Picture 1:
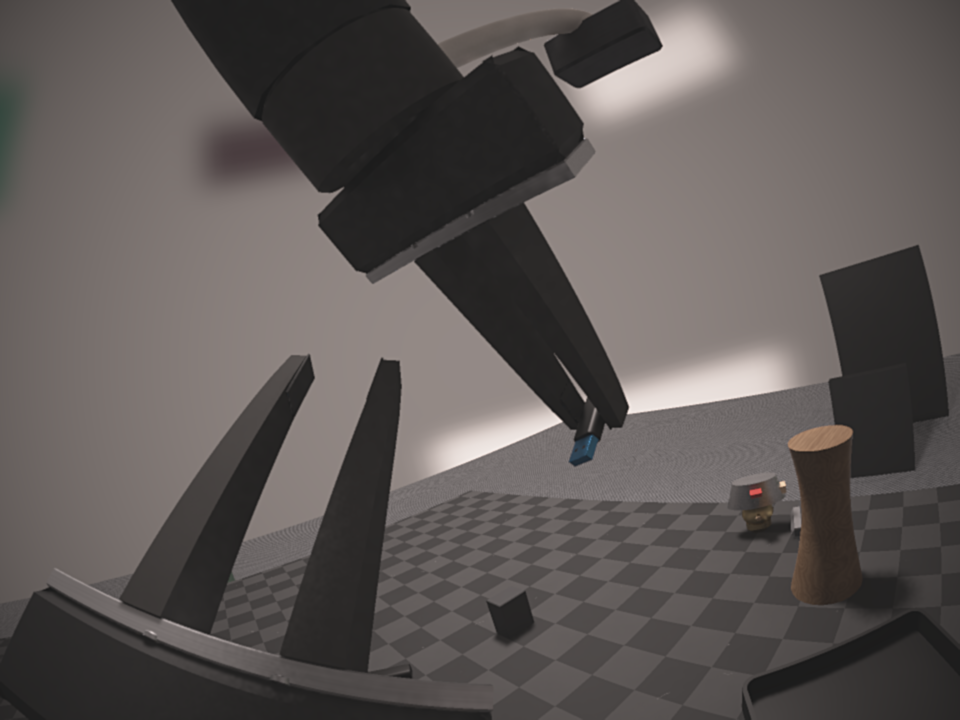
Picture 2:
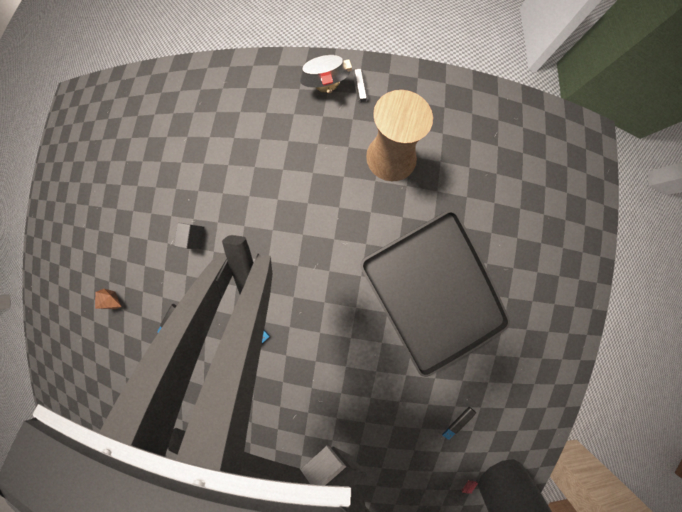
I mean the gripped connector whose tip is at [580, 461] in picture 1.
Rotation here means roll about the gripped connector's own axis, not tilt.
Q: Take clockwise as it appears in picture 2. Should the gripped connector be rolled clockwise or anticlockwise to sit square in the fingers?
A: Anticlockwise
